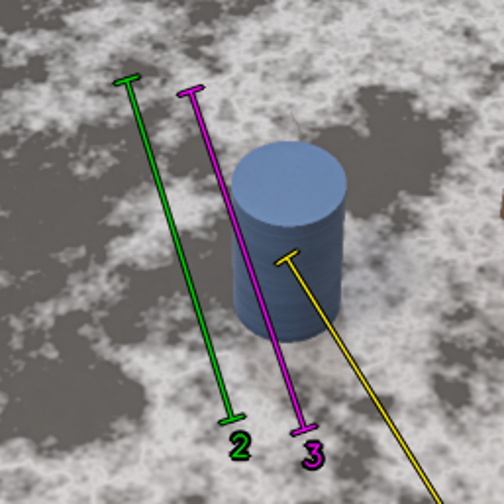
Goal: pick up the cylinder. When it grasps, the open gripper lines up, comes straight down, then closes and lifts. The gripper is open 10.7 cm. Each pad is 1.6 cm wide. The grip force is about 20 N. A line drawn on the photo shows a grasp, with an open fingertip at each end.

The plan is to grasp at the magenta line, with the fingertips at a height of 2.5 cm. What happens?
It's held firmly, and lifts cleanly.
